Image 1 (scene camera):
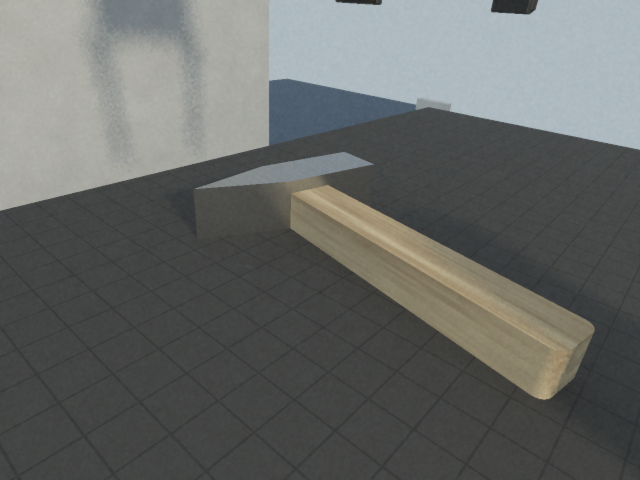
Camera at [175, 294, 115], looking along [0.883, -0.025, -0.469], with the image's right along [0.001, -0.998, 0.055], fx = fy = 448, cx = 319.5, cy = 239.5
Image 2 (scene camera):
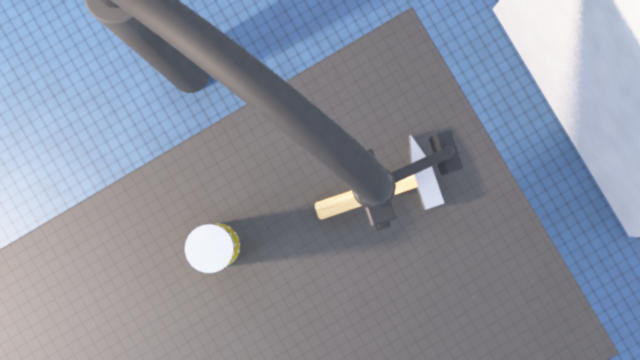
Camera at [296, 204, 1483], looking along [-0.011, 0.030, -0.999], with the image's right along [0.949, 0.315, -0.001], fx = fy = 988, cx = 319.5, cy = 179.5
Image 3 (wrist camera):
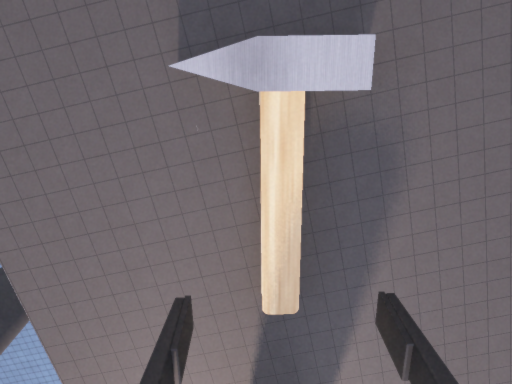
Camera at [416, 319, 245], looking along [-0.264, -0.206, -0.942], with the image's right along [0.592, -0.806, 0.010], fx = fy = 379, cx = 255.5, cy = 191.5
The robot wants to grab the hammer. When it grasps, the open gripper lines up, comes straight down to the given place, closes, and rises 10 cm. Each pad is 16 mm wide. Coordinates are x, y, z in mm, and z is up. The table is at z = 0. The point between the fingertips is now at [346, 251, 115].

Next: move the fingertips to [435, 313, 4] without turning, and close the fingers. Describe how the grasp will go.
A finger hits the hammer on the way in.
